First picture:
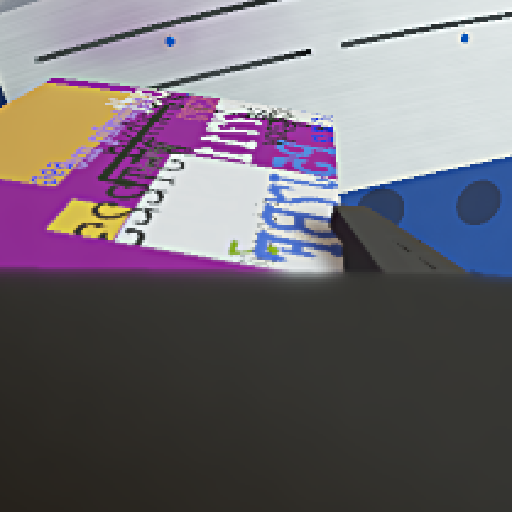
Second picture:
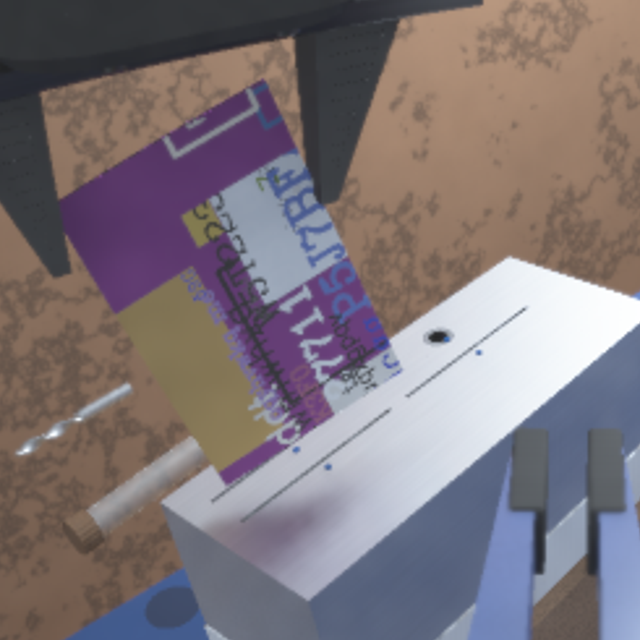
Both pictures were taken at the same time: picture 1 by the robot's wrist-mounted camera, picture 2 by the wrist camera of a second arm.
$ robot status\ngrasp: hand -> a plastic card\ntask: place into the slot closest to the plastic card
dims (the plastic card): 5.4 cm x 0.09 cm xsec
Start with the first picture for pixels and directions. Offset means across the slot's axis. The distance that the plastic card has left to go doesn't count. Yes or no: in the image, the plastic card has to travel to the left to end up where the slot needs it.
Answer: Yes
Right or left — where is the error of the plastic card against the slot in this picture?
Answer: Right
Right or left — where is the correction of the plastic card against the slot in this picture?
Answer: Left
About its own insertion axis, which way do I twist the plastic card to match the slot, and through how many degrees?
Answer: Counterclockwise, through 20 degrees.
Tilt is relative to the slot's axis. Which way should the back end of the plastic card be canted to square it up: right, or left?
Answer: It should be canted right.
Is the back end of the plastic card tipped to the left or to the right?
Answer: left
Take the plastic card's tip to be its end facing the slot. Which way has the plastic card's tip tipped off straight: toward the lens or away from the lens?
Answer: Away from the lens, by 7°.
